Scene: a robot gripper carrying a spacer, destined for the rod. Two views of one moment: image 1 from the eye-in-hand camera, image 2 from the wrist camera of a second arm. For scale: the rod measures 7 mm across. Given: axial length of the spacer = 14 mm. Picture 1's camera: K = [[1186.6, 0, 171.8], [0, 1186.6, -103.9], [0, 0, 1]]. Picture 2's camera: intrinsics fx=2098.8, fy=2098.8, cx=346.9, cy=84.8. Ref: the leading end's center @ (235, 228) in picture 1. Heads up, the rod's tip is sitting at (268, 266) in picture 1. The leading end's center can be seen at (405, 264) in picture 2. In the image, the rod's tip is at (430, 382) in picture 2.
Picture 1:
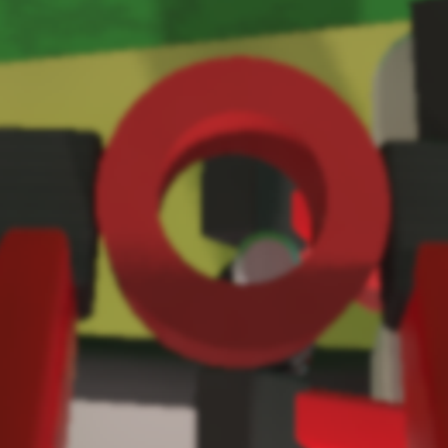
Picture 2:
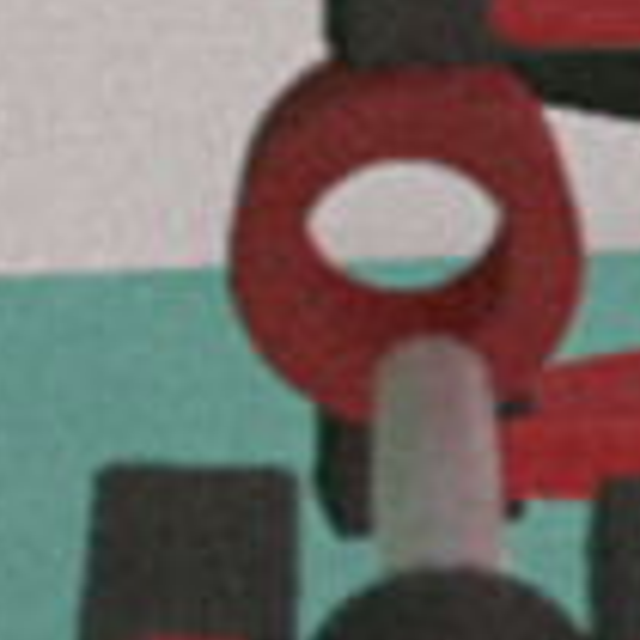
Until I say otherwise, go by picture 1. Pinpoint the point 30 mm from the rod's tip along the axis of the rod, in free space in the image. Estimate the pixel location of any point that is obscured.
(275, 198)
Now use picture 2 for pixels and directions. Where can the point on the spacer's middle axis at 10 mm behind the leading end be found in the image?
(403, 214)
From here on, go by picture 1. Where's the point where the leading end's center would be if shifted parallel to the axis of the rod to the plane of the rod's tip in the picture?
(235, 249)
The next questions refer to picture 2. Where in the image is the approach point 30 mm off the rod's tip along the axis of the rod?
(420, 201)
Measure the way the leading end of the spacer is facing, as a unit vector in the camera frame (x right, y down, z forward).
[-0.01, 0.27, -0.96]
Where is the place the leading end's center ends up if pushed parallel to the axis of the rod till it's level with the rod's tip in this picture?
(407, 333)
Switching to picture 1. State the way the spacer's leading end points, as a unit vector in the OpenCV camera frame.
[0.00, 0.45, 0.89]
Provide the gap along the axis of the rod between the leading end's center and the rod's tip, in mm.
10.6 mm
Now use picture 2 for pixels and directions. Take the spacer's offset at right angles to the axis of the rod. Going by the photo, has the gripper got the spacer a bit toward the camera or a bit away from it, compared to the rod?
A bit toward the camera, 3.3 mm.
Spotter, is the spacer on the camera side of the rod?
Yes
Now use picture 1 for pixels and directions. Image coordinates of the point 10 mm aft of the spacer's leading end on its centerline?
(240, 204)
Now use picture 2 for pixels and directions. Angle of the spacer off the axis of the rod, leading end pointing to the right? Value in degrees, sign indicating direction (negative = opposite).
0
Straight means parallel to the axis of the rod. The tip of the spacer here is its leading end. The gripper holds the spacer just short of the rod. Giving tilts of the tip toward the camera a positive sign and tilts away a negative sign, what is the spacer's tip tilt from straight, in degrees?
+3°
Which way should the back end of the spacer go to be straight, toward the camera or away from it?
Toward the camera, by 3°.
